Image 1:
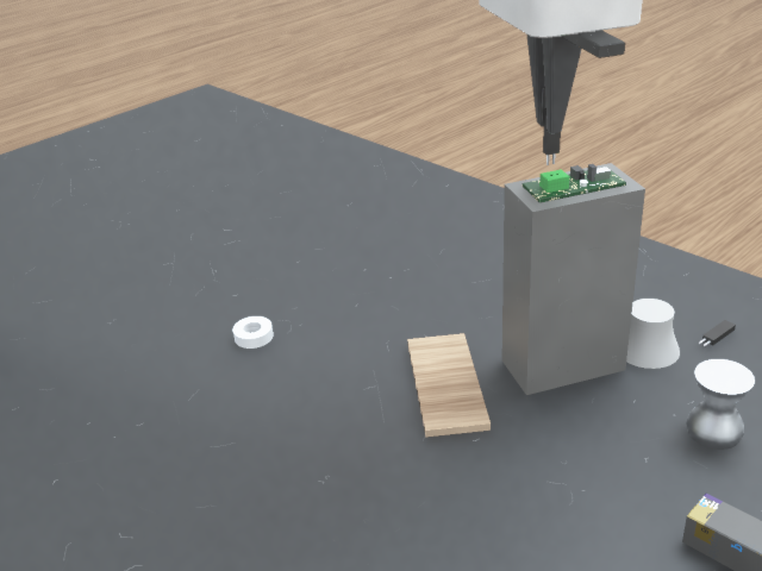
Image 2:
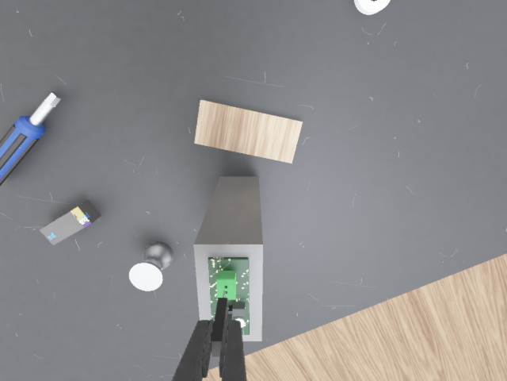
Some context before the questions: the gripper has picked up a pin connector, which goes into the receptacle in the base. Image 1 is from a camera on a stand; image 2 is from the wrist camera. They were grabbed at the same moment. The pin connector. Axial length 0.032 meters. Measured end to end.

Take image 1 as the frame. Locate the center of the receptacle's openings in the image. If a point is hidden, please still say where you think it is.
(554, 174)
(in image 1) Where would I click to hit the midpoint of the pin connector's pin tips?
(550, 164)
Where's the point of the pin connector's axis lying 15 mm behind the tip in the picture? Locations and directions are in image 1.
(551, 138)
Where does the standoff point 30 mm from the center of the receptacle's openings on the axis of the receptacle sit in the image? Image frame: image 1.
(557, 123)
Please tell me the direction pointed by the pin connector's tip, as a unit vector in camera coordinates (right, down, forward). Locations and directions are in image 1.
[0.06, 0.85, 0.53]
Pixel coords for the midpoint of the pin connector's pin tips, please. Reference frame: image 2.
(224, 294)
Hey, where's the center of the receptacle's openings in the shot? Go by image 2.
(225, 290)
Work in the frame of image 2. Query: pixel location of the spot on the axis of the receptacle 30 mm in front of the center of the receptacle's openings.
(219, 336)
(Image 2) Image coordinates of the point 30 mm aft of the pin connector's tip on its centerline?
(217, 344)
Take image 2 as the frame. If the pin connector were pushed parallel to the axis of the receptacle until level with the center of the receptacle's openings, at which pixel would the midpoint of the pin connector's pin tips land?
(225, 285)
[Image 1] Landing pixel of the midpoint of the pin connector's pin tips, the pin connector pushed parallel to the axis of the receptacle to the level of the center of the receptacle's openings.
(550, 175)
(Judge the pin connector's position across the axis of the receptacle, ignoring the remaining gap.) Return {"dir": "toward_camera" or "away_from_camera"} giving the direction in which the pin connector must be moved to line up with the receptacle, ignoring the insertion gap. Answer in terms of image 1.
{"dir": "away_from_camera"}
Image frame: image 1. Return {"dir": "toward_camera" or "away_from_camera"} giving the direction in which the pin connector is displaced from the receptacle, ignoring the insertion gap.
{"dir": "toward_camera"}
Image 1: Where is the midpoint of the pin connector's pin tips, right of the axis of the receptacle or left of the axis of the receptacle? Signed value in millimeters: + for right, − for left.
-2.5
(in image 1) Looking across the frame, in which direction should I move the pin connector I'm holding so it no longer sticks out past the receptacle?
To the right.
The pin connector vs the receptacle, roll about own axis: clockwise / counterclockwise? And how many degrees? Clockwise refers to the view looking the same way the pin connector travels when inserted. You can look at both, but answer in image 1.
Unclear from this view: somewhere between 17° clockwise and 15° counterclockwise. A closer look or another angle would help.
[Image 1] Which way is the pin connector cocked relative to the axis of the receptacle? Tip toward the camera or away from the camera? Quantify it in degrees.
0°
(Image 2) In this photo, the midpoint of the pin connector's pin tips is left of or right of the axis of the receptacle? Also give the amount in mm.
Left, 0.4 mm
